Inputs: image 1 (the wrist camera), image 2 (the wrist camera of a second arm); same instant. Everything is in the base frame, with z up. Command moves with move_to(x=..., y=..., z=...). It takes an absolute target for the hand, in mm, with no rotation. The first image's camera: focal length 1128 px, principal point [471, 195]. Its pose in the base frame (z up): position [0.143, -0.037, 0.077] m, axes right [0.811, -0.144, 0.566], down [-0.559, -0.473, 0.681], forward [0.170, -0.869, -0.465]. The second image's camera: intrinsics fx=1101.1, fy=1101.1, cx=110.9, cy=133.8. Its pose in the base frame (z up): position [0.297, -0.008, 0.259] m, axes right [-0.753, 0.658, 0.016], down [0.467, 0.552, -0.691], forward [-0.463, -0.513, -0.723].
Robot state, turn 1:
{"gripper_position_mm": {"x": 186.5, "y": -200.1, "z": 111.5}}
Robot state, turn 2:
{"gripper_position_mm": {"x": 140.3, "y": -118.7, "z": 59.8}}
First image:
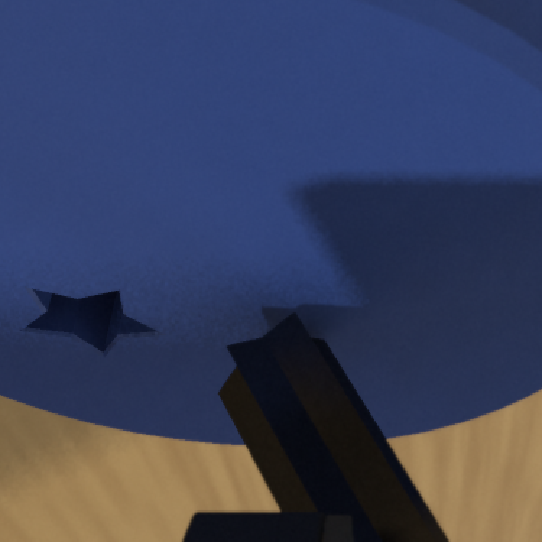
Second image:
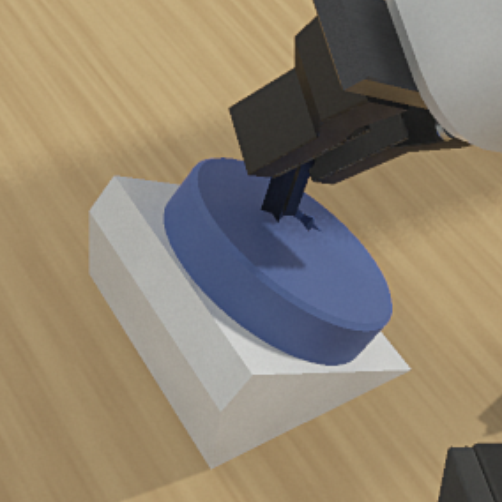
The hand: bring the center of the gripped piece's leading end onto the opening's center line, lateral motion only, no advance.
move_to(x=128.9, y=-115.7, z=51.6)
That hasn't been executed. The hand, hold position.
move_to(x=140.3, y=-118.7, z=59.8)
